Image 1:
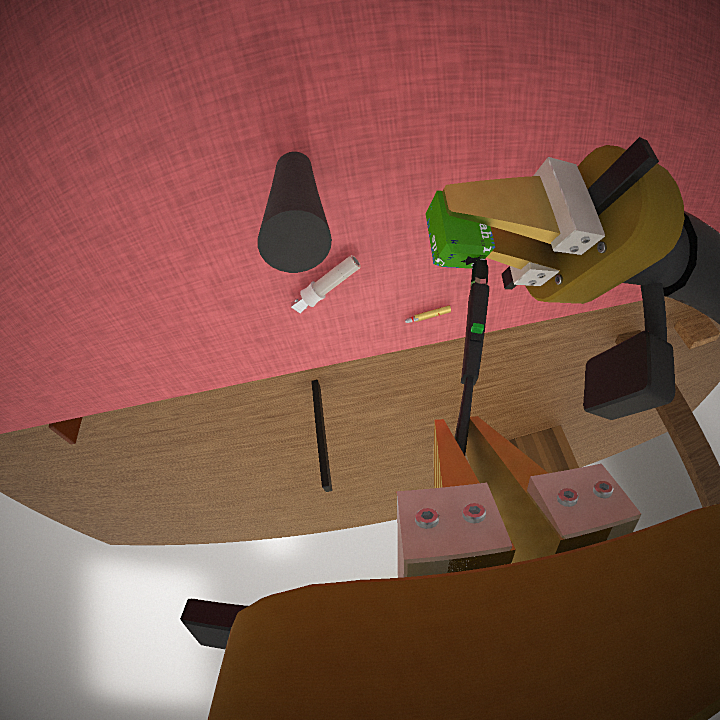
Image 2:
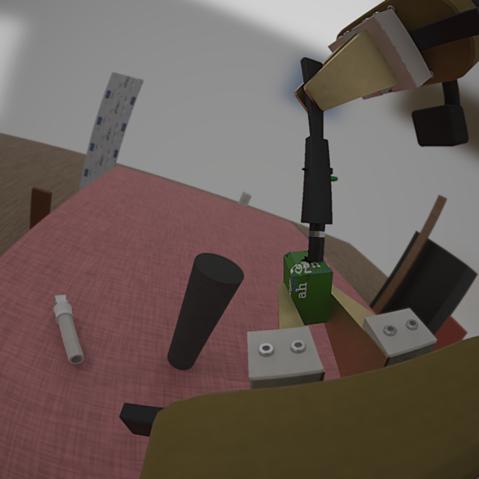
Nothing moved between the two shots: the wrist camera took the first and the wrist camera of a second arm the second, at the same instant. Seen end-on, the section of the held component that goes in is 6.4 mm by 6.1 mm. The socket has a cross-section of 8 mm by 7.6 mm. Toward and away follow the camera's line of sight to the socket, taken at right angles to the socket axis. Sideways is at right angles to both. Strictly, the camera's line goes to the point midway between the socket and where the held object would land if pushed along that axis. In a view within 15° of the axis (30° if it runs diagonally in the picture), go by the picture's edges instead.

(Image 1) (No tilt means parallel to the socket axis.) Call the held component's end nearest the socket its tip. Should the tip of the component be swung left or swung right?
It should be swung left.
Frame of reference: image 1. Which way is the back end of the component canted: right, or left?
It's canted left.
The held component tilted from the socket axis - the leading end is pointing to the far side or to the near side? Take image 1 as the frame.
far side
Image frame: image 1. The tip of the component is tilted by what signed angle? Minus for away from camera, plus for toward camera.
-14°
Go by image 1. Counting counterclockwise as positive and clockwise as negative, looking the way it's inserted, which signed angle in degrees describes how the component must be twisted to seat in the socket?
-15°
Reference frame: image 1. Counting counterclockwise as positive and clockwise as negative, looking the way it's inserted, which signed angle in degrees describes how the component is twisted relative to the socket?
15°
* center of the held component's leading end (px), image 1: [481, 262]
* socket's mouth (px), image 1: [470, 260]
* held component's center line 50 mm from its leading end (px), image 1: [468, 383]
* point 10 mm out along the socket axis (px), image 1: [474, 284]
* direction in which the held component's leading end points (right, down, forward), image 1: [0.23, -0.90, 0.36]
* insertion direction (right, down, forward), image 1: [-0.05, -0.97, 0.23]
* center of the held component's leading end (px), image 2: [314, 261]
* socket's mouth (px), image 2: [309, 259]
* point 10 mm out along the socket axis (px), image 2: [310, 236]
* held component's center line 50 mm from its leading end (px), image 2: [316, 136]
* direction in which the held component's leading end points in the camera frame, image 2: [-0.04, 1.00, 0.03]
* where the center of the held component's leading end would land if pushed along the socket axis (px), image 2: [314, 263]
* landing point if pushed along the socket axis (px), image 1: [480, 260]
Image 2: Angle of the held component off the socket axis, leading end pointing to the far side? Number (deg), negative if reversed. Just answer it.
-18
